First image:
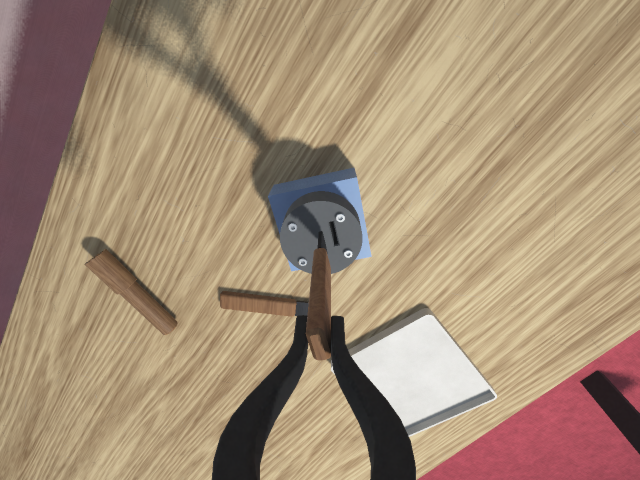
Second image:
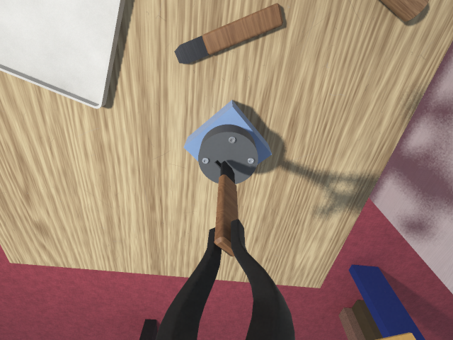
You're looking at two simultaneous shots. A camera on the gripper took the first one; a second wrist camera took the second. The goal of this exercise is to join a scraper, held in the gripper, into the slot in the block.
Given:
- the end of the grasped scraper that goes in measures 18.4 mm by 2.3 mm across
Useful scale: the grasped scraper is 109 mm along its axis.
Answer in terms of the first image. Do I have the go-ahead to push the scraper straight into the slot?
Not yet. Shift the scraper 7.6 mm to the right and 2.2 mm nearer to the camera. Then slide it straight in.
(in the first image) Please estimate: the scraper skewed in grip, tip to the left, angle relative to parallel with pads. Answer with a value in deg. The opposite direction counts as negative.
0
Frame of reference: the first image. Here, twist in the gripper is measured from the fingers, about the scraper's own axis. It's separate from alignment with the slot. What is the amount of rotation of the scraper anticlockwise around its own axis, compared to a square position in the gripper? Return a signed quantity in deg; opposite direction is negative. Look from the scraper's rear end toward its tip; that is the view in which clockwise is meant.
13
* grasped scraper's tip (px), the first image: (323, 237)
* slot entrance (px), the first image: (333, 233)
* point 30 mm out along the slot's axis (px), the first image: (334, 253)
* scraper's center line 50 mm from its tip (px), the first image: (321, 274)
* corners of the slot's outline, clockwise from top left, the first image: (328, 222), (333, 221), (338, 244), (334, 245)
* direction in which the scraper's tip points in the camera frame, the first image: [0.02, -0.44, 0.90]
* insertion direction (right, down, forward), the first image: [0.02, -0.44, 0.90]
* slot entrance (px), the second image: (222, 167)
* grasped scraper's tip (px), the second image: (227, 164)
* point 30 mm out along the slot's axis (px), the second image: (221, 183)
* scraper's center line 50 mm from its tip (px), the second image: (227, 193)
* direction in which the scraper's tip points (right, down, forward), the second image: [0.00, -0.49, 0.87]
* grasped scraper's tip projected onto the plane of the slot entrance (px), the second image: (227, 163)
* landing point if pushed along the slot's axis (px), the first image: (323, 236)
